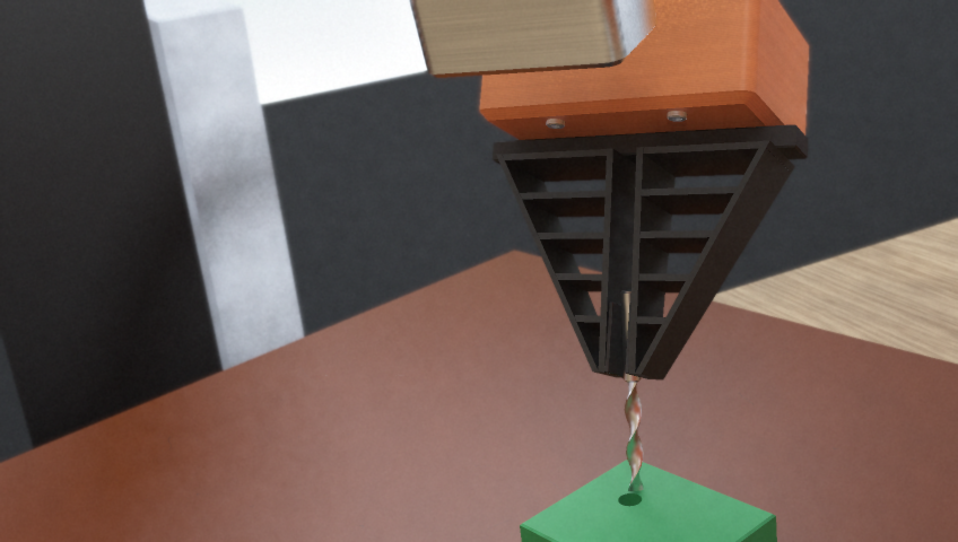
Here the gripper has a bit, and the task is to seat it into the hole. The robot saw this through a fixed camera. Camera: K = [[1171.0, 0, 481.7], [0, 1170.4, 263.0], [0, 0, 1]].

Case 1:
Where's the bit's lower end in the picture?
(636, 489)

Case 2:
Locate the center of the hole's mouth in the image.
(630, 499)

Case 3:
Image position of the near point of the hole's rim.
(630, 506)

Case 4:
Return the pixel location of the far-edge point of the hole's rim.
(629, 493)

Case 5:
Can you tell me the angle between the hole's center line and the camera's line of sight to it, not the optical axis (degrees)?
58

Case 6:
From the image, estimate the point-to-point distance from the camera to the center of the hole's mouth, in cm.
32.5 cm

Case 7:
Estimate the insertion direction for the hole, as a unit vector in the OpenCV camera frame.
[0.12, 0.93, 0.34]

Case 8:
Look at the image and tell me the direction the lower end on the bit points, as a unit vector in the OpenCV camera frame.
[0.05, 1.00, 0.09]

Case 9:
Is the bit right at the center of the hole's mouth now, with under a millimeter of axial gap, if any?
Yes

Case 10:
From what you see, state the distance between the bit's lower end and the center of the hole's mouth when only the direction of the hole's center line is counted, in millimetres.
0.6

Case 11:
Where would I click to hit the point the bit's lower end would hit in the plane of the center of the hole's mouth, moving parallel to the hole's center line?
(636, 491)

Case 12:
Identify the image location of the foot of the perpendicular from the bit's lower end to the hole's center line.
(629, 497)

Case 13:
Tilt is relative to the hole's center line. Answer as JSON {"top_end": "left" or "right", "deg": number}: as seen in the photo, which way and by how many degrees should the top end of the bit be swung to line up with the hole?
{"top_end": "left", "deg": 3}

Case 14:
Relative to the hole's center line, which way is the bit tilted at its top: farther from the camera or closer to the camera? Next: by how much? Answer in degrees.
15° farther

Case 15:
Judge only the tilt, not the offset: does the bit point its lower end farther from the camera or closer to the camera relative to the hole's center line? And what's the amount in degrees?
15° closer

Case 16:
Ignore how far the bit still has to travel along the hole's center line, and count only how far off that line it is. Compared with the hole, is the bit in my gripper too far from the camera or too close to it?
It's too far from the camera.

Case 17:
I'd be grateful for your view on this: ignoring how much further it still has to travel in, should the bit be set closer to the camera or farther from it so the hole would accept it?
closer
